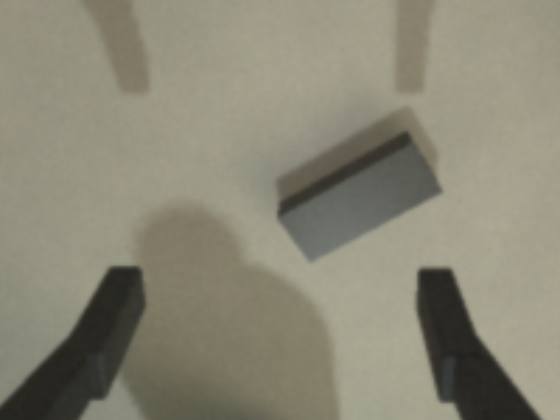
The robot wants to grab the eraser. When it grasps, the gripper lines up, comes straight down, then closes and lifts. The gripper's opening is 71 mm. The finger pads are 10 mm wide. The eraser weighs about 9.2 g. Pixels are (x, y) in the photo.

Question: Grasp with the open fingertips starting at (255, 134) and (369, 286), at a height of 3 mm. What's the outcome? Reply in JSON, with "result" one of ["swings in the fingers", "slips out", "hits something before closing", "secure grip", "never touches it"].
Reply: {"result": "secure grip"}
